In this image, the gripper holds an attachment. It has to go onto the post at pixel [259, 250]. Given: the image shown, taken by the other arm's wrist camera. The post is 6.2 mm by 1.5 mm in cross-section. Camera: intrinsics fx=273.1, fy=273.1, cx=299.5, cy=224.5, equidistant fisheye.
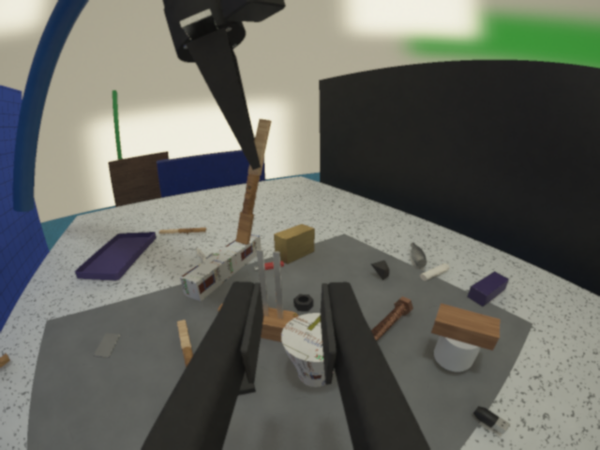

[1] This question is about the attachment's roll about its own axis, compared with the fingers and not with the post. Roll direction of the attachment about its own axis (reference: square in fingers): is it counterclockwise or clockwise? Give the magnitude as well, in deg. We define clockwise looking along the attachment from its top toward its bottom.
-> Unclear from this view: somewhere between 30 deg clockwise and 7 deg counterclockwise. I'd look again from closer, or from another side.
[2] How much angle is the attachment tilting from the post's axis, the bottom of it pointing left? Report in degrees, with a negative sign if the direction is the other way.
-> +14
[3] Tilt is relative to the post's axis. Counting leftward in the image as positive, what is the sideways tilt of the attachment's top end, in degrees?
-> -14°
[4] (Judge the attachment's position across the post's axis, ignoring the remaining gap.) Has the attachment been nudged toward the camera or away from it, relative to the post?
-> Toward it
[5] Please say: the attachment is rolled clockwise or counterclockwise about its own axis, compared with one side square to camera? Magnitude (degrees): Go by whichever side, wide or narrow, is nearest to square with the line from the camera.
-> Hard to tell from this view: somewhere between 33 deg clockwise and 4 deg counterclockwise. I'd look again from closer, or from another side.
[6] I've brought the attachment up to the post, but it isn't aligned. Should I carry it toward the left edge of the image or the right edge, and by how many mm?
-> The right edge, 14 mm
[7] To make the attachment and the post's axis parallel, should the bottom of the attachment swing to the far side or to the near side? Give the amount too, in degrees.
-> 5 deg to the far side
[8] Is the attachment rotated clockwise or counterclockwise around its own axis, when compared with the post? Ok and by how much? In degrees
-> Can't tell exactly from this view: probably between 8 deg clockwise and 28 deg counterclockwise. A closer look or another angle would help.
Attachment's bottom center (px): [242, 242]
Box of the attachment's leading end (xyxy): [235, 240, 249, 245]
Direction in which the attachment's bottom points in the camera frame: [-0.21, 0.95, 0.23]
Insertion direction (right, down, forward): [0.02, 0.93, 0.36]
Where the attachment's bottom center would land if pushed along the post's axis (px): [243, 253]
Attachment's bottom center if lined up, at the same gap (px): [258, 239]
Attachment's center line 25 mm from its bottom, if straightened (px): [239, 213]
